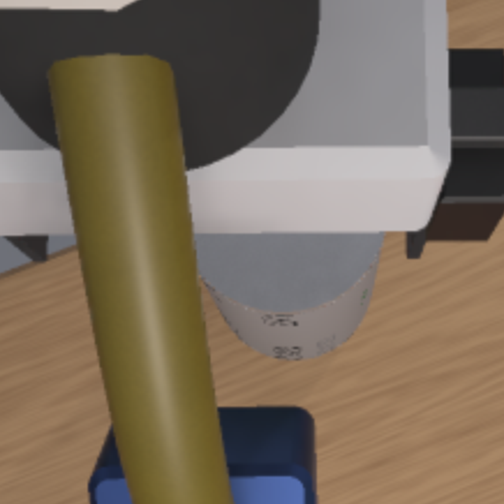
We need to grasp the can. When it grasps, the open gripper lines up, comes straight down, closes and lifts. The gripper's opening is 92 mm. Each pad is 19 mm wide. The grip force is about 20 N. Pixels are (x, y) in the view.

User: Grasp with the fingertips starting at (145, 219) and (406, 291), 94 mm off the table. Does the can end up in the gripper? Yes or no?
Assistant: Yes
